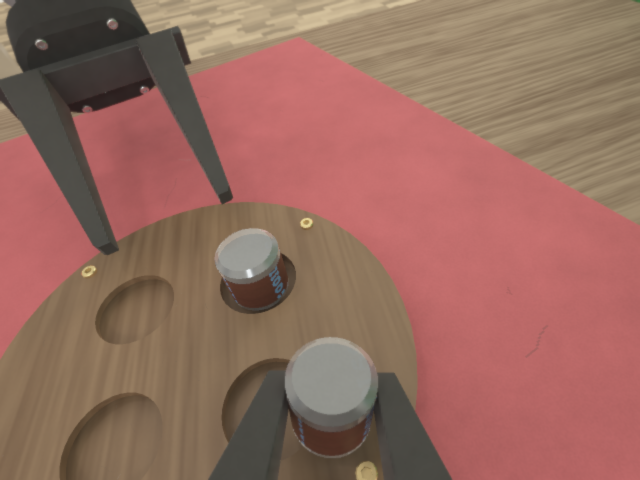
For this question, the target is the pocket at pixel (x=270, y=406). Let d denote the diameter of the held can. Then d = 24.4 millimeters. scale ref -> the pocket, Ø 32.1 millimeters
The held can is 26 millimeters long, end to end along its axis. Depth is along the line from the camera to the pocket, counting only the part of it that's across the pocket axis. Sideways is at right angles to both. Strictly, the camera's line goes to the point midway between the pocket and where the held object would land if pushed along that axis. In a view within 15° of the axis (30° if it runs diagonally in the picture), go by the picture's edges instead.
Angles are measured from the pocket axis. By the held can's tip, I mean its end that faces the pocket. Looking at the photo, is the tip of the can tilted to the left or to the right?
To the left.
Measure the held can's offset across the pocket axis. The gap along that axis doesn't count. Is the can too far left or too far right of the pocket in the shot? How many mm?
Right, 15.0 mm
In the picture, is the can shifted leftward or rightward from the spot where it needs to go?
It's shifted rightward.
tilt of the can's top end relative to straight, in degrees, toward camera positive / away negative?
-3°
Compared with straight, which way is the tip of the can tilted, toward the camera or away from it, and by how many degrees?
Toward the camera, 3°
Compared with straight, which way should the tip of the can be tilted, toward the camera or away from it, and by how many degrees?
Away from the camera, 3°
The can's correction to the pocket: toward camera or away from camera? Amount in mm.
Away from camera, 13.4 mm.
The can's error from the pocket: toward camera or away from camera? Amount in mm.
Toward camera, 13.4 mm.
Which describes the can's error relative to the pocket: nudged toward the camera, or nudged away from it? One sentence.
It's nudged toward the camera.
